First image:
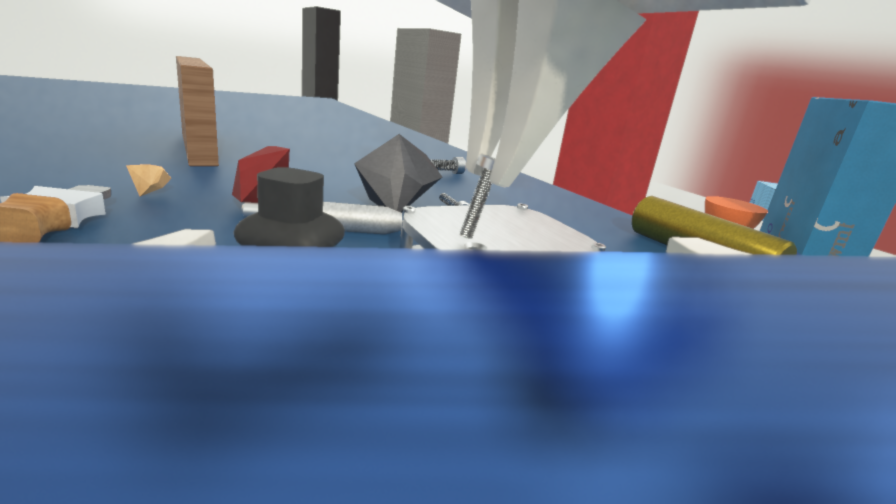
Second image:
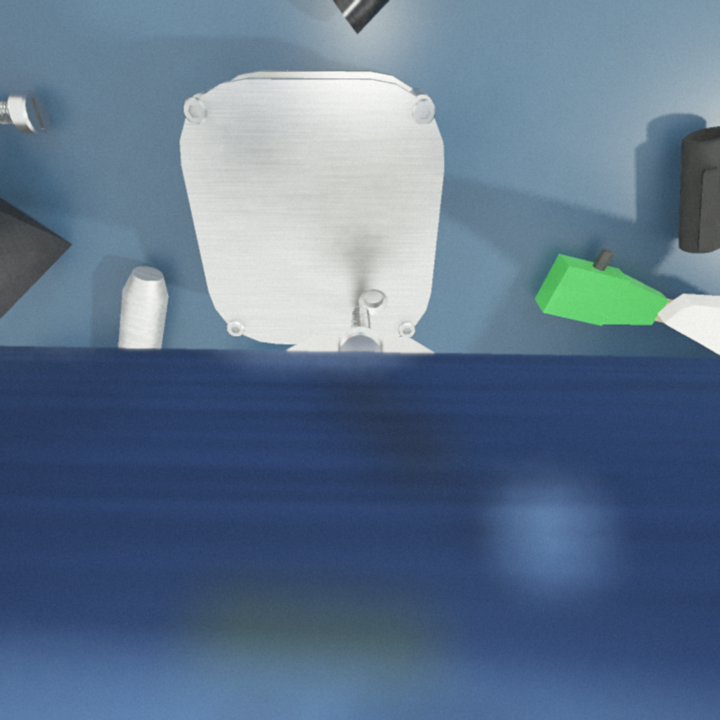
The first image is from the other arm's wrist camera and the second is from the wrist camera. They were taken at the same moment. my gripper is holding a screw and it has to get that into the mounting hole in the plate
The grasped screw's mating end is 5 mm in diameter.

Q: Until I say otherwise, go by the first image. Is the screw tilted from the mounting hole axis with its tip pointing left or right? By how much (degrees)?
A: left, 12°

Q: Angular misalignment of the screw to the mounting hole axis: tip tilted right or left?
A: left

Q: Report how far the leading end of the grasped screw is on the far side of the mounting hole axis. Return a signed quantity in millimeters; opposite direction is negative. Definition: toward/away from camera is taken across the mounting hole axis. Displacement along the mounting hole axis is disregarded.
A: 1.5

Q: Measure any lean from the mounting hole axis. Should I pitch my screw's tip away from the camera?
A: Yes.

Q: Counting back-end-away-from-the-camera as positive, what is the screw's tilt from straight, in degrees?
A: 7 degrees
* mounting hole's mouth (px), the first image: [475, 246]
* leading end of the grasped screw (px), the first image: [465, 236]
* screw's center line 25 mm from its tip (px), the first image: [492, 163]
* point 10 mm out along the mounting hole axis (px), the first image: [480, 217]
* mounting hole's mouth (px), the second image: [373, 301]
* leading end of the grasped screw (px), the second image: [360, 314]
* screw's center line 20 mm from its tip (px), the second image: [360, 342]
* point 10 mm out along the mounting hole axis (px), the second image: [374, 322]
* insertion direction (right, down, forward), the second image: [0.01, -0.59, 0.81]
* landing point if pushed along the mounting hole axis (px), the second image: [361, 309]
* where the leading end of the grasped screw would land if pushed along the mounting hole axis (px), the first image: [464, 243]

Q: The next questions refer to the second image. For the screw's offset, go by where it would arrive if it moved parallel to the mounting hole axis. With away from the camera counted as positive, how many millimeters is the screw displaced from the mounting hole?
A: 2.4 mm

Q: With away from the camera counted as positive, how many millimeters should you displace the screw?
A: -2.4 mm
